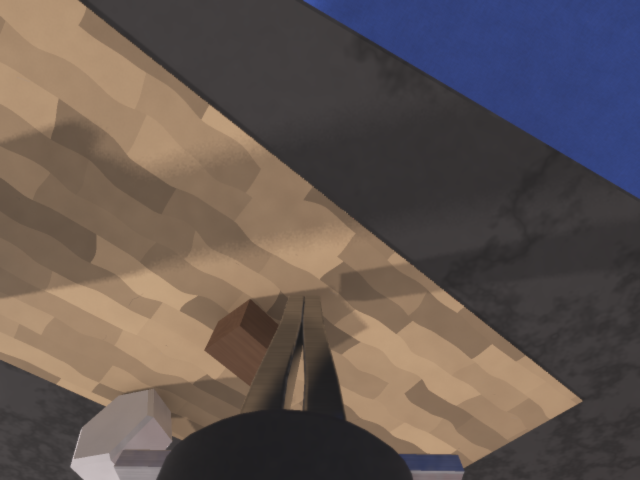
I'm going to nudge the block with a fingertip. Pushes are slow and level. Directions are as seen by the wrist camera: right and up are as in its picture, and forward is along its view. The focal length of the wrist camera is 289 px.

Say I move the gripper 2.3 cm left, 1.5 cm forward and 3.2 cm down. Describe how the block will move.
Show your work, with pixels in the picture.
The push goes from (304, 309) to (272, 351).
In the picture, it goes mostly down.
The center of mass is at (251, 343).
The push's line passes right of the center of mass.
Pushing down, right of the center of mass, turns it clockwise.
Answer: It slides, and turns clockwise by about 40° (seen from above).

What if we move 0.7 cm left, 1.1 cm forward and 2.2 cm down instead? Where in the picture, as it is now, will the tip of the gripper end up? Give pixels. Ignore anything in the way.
(295, 338)

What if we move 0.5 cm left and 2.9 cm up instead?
(296, 264)

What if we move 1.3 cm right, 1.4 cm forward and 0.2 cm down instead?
(325, 307)
